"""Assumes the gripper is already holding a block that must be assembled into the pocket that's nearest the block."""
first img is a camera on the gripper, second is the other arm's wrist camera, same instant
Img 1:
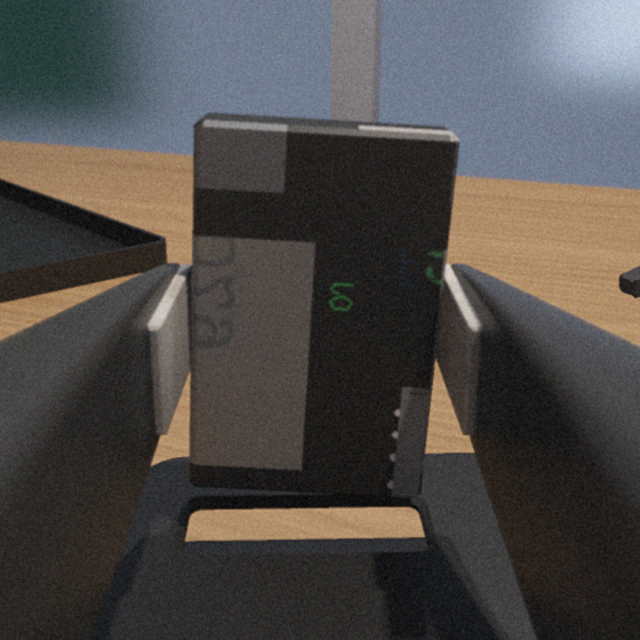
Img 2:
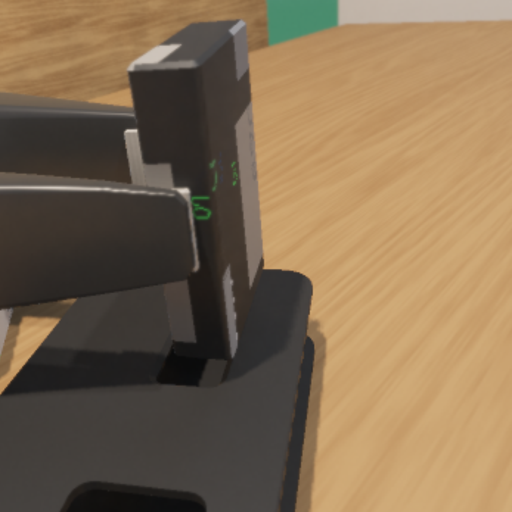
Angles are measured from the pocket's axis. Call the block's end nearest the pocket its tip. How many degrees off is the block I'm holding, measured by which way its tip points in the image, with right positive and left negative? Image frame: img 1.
-3°
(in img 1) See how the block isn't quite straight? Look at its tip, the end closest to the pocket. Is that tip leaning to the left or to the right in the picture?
Left
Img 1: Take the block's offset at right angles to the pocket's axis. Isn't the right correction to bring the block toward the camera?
Yes
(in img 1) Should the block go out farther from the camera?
No
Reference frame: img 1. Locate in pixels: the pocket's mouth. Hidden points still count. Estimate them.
[305, 522]
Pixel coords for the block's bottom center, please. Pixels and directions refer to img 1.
[305, 475]
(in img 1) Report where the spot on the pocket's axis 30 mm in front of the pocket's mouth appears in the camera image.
[304, 367]
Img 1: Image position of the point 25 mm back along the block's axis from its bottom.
[313, 347]
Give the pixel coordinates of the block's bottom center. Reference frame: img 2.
[223, 307]
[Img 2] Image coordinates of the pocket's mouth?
[206, 328]
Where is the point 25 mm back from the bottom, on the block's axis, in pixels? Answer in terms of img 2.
[213, 215]
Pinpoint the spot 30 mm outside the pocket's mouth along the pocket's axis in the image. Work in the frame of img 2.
[194, 219]
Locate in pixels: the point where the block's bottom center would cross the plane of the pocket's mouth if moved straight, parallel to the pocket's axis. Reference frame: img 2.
[226, 330]
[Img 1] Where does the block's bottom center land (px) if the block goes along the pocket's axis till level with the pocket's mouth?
[305, 506]
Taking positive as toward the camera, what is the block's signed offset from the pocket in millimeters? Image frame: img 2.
+1.4 mm
